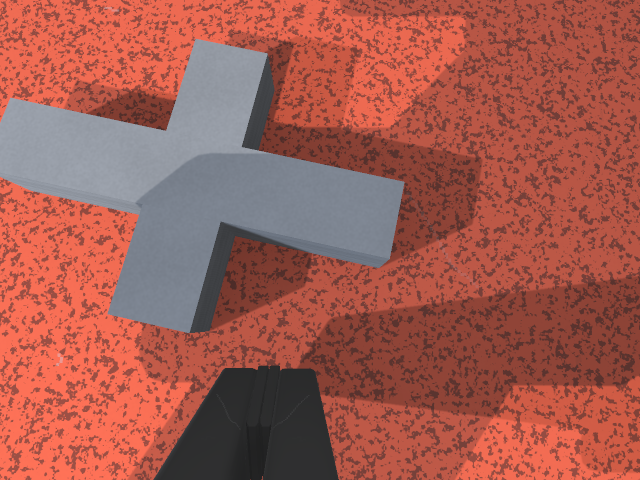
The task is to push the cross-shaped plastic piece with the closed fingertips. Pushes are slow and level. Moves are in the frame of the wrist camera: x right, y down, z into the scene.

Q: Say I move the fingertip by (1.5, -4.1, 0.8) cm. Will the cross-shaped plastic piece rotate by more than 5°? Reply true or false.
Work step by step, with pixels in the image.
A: The push goes from (270, 390) to (341, 200).
In the image, it goes mostly up.
The center of mass is at (202, 186). Projected to the push's height, it's at (199, 183).
The push's line passes right of the center of mass.
Pushing up, right of the center of mass, turns it counterclockwise.
Answer: true

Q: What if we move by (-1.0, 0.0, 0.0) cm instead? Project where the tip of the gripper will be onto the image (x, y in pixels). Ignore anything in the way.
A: (223, 390)

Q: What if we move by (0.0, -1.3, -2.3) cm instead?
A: (252, 362)

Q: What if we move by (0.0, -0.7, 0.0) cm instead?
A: (270, 356)

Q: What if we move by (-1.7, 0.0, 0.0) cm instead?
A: (190, 390)
